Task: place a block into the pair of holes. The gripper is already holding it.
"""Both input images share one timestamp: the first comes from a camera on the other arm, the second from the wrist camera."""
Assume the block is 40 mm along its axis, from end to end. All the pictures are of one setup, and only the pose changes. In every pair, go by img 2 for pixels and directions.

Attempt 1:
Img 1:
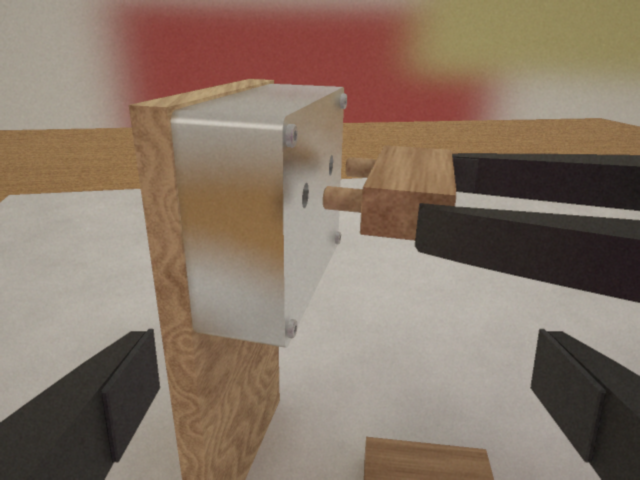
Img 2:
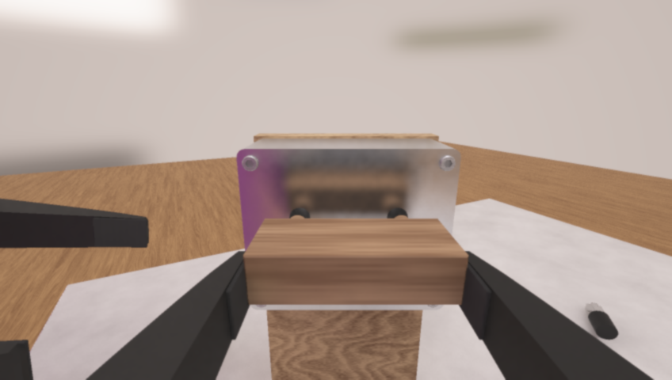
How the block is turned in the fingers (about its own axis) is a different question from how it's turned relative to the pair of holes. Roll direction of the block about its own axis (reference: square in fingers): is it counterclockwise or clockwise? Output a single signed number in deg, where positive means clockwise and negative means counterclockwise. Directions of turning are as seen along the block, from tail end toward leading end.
0

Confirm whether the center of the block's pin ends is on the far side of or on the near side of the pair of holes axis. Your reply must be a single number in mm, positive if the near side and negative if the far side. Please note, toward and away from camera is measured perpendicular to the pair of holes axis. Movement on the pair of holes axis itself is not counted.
0.0

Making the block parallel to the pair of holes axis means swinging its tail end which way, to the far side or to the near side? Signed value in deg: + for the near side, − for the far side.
0
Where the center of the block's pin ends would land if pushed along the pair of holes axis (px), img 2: (348, 217)
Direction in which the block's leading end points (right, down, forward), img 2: [0.00, -0.29, 0.96]
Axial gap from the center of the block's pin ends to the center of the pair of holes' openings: 6.5 mm

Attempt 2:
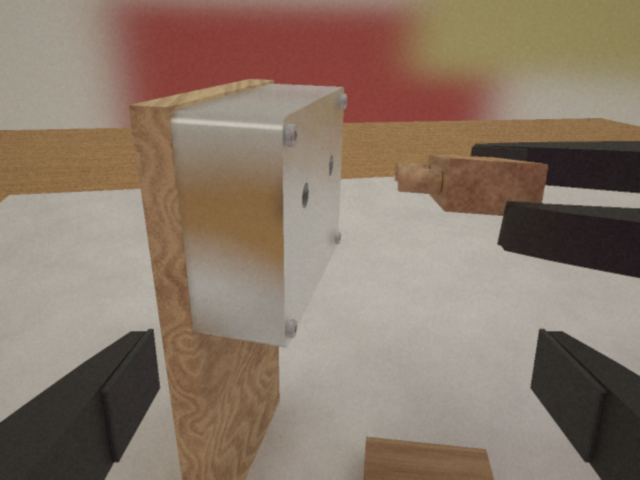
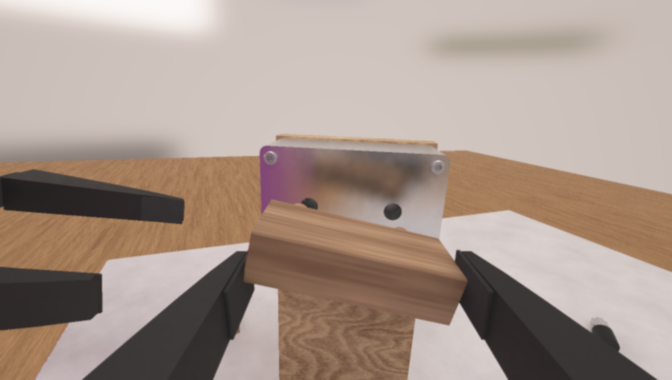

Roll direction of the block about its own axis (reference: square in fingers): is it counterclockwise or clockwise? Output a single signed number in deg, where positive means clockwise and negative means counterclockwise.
14

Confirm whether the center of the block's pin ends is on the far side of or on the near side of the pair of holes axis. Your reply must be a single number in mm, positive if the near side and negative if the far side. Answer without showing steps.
3.7

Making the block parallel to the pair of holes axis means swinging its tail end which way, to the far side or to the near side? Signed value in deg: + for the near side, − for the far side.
0
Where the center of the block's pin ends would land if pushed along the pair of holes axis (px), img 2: (352, 202)
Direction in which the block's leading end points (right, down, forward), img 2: [0.00, -0.29, 0.96]
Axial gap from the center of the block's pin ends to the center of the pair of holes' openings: 27.6 mm

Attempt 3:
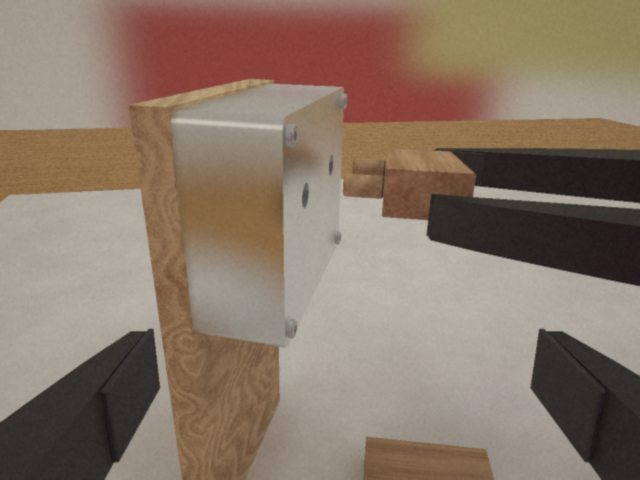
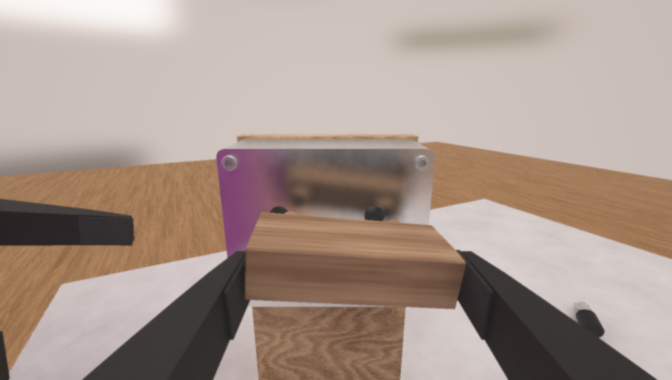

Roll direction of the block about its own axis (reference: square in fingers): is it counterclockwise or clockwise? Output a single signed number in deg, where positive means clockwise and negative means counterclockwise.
6

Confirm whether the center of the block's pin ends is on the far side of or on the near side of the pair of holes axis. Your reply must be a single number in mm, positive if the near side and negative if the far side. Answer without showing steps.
0.5

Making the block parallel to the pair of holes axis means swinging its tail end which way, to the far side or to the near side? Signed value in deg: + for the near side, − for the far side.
0
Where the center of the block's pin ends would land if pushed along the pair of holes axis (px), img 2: (341, 215)
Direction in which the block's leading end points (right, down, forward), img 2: [-0.08, -0.28, 0.96]
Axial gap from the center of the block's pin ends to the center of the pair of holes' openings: 9.8 mm
